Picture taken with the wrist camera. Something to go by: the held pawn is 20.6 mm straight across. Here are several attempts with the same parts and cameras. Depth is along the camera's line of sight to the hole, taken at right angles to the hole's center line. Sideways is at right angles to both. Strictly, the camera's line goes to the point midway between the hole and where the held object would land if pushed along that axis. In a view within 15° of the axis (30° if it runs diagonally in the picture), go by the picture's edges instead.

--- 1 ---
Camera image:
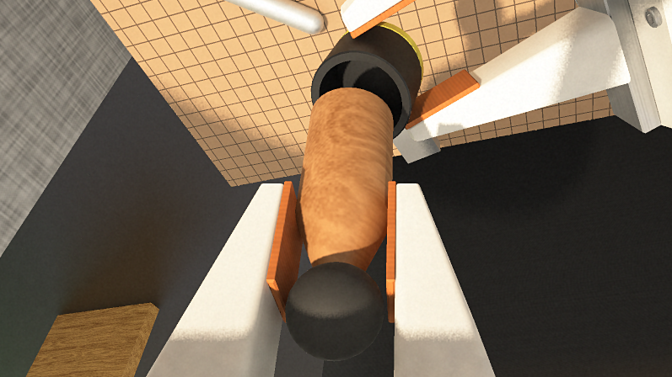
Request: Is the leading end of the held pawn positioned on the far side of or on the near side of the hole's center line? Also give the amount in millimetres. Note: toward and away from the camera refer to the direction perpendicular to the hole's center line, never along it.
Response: Far side, 1 mm
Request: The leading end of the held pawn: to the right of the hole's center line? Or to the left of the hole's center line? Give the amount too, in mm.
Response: 0 mm
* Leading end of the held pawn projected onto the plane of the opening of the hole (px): [360, 104]

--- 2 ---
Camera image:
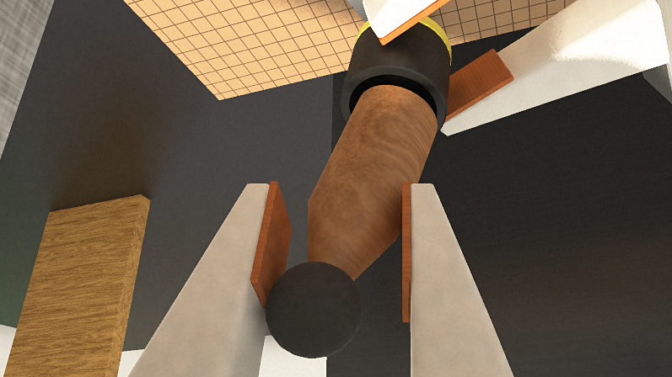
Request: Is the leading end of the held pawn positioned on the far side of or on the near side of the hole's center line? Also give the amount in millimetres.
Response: Near side, 2 mm
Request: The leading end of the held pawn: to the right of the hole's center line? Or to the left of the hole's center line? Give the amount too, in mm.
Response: Right, 1 mm
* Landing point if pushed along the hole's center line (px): [399, 106]

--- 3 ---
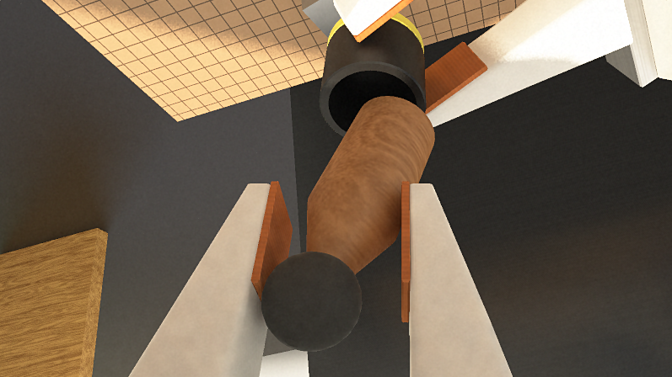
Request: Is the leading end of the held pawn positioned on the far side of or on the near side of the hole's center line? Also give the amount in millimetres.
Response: Far side, 3 mm
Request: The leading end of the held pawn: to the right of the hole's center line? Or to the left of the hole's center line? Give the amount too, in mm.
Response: Right, 6 mm
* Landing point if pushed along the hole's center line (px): [396, 117]

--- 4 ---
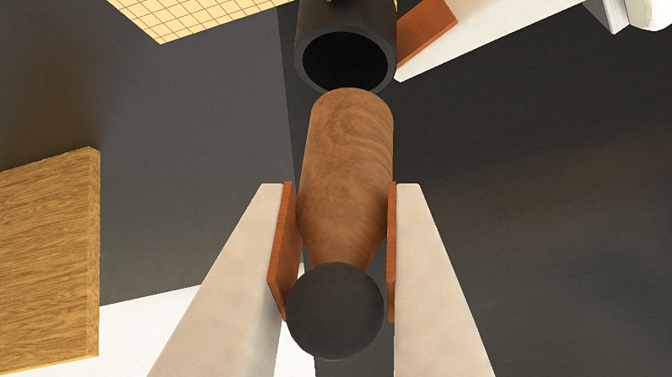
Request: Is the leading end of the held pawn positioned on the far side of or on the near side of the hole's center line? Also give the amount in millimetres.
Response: Far side, 1 mm
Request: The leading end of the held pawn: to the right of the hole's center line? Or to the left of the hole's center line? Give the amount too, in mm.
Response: Right, 2 mm
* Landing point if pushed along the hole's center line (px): [354, 69]

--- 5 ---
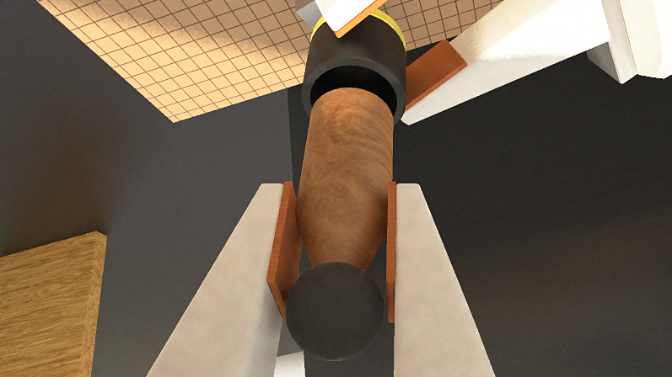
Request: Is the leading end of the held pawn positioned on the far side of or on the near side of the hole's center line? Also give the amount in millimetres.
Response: 0 mm
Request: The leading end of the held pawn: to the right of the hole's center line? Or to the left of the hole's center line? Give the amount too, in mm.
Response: 0 mm
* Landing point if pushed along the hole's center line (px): [353, 102]
